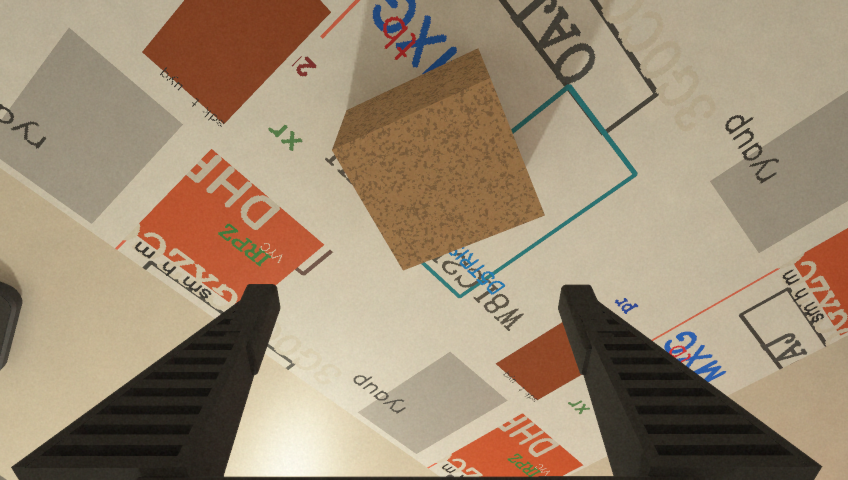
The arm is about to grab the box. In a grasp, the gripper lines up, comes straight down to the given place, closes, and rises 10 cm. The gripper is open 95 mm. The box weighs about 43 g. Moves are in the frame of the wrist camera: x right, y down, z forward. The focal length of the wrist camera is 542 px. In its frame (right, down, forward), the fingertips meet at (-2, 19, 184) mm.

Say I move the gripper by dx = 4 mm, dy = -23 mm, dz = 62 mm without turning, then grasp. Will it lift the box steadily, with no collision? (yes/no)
no

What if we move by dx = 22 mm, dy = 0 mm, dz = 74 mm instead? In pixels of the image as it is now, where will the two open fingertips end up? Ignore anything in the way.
(368, 280) and (567, 280)

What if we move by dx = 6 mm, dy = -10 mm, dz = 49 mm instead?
(323, 262) and (544, 262)

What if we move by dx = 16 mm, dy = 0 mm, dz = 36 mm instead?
(342, 286) and (576, 286)

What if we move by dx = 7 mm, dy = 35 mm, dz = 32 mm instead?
(318, 377) and (556, 377)

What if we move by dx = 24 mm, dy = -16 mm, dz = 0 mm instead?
(349, 250) and (629, 250)

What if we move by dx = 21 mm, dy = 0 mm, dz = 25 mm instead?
(352, 290) and (598, 290)

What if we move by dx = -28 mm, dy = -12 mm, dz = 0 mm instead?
(196, 261) and (477, 261)

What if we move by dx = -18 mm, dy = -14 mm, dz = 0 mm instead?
(225, 255) and (505, 256)
